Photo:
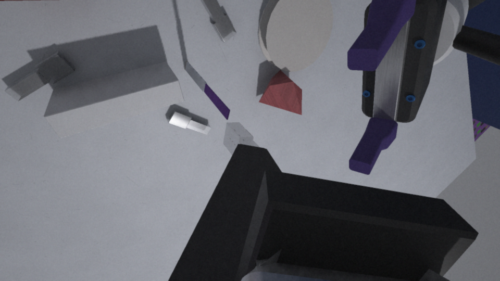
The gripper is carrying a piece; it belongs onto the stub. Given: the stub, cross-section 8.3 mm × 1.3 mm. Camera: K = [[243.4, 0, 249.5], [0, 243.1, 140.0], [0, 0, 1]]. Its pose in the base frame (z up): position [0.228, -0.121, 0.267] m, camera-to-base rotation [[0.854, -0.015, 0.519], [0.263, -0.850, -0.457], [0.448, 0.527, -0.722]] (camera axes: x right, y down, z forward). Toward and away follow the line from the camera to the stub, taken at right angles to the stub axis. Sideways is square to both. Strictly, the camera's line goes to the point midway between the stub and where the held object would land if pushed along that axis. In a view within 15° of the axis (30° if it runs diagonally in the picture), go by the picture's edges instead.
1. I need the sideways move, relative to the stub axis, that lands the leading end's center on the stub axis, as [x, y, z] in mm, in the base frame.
[0.1, 9.2, 0.0]
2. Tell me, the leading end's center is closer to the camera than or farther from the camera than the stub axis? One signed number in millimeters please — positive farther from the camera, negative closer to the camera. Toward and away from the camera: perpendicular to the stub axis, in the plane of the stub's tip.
+6
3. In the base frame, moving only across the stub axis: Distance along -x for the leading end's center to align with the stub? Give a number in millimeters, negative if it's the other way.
0
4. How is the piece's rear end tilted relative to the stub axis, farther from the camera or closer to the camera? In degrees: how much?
Closer, 2°
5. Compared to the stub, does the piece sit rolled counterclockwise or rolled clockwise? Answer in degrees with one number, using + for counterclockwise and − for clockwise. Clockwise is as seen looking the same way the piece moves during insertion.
+3
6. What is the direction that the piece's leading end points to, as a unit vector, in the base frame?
[0.01, -0.05, -1.00]
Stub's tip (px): x=228, y=114
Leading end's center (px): x=231, y=133
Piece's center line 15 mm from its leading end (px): x=239, y=143
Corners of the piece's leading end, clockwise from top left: x=226, y=122, x=239, y=122, x=235, y=142, x=222, y=143
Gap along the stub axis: 11 mm
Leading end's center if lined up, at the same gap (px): x=234, y=121
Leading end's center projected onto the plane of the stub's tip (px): x=225, y=125
